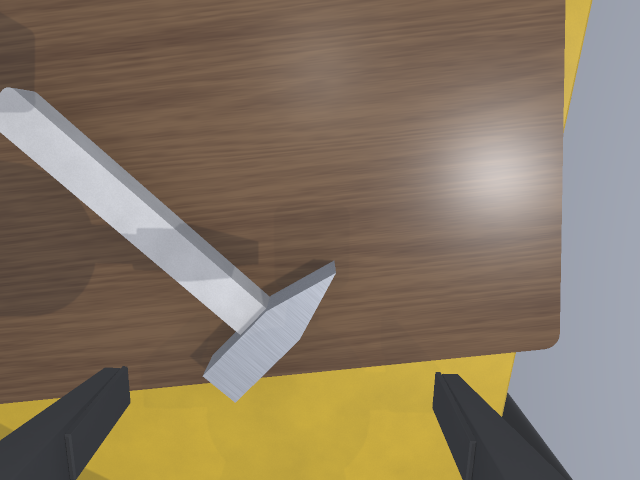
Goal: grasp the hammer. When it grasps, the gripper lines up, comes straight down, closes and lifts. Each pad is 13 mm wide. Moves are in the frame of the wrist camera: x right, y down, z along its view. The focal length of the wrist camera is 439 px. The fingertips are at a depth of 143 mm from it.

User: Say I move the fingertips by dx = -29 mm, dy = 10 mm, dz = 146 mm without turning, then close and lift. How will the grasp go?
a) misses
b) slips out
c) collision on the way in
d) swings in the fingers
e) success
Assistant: e
